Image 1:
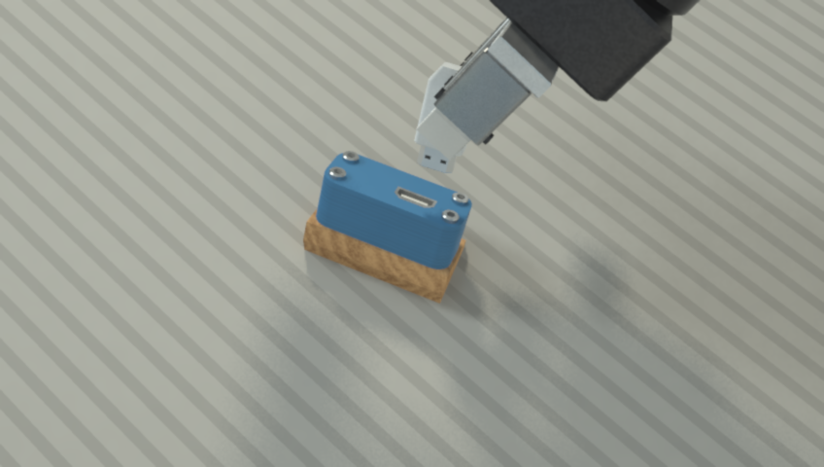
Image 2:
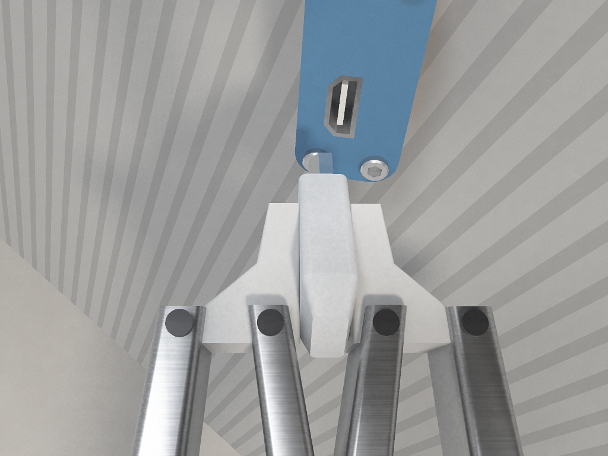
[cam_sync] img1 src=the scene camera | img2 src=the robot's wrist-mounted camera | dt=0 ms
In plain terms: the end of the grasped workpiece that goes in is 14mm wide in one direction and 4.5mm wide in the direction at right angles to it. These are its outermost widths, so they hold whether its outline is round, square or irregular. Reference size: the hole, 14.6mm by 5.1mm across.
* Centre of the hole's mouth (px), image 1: (414, 198)
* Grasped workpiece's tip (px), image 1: (434, 167)
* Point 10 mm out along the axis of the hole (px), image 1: (420, 177)
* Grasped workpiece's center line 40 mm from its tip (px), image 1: (458, 68)
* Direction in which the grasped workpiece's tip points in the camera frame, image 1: [-0.21, 0.86, 0.47]
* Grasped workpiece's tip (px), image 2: (318, 178)
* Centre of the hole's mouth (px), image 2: (342, 107)
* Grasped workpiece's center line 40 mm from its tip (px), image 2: (328, 337)
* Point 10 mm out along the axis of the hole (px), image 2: (338, 136)
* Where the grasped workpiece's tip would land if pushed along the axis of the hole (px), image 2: (326, 122)
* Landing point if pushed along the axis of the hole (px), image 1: (423, 206)
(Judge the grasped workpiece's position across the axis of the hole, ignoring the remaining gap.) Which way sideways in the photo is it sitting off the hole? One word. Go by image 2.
left
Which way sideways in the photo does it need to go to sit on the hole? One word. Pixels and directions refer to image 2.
right
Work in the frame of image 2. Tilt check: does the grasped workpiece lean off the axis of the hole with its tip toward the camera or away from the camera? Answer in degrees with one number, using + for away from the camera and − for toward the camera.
3
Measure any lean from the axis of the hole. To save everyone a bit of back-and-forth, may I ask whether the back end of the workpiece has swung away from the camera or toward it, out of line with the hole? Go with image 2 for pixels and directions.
Toward
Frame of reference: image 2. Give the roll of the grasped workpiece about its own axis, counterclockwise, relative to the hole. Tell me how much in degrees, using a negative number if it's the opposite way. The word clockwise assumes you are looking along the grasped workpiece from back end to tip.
2
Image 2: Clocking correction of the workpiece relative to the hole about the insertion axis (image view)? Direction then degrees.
CW 2 deg
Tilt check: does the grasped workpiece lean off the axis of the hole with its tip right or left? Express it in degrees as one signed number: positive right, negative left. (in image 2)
-8
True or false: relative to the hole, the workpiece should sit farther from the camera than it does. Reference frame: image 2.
False
